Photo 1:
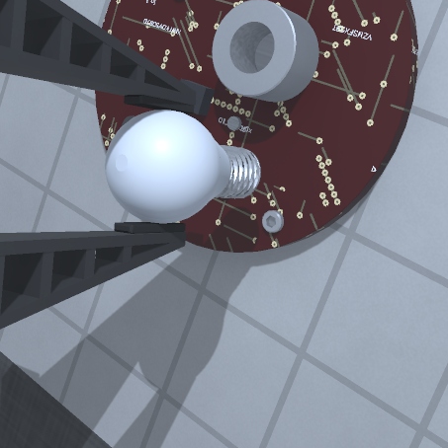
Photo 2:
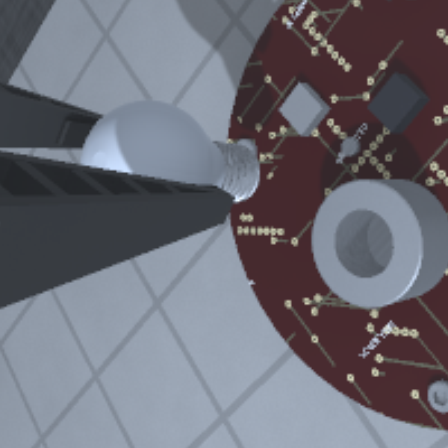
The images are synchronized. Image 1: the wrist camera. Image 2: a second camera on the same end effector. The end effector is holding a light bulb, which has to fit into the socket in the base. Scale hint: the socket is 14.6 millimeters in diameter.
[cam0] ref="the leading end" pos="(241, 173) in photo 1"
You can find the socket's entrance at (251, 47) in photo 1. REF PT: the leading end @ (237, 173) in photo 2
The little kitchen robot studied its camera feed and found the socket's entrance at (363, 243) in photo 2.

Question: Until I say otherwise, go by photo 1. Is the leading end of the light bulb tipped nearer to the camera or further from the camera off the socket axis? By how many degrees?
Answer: 5 degrees nearer

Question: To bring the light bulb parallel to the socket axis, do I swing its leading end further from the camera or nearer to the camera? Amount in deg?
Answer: 5 degrees further

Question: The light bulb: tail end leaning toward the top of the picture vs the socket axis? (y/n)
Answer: Yes

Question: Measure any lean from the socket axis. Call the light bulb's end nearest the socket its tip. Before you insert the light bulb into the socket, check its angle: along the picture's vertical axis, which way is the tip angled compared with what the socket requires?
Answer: Down
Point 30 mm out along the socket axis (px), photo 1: (186, 24)
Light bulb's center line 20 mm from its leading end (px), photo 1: (192, 168)
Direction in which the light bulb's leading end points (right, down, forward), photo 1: [0.55, 0.07, 0.83]
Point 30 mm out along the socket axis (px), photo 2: (277, 256)
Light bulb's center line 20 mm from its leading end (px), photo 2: (181, 168)
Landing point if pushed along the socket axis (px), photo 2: (248, 173)
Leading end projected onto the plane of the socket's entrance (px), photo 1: (248, 173)

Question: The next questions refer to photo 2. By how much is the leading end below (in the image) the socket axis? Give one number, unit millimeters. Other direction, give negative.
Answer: -17.3

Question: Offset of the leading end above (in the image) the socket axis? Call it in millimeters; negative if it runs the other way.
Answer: +17.3
